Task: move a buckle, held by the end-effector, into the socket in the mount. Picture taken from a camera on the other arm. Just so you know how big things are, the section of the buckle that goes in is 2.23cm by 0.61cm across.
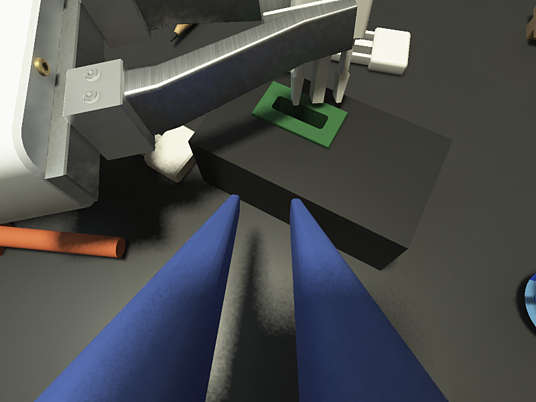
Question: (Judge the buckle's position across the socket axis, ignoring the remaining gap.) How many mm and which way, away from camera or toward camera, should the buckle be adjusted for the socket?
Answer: 5 mm toward the camera.

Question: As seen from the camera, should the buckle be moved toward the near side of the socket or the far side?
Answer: near

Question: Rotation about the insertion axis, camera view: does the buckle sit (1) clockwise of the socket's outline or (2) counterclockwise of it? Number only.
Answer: 2

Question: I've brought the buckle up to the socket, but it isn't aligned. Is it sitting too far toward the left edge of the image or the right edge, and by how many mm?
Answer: The right edge, 6 mm

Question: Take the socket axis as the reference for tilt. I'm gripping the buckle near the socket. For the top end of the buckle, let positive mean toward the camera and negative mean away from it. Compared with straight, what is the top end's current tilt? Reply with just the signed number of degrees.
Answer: -16

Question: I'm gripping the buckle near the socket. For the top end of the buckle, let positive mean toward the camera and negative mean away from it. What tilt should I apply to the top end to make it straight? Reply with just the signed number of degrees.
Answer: 16

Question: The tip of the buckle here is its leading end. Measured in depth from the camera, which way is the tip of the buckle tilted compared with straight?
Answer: Toward the camera
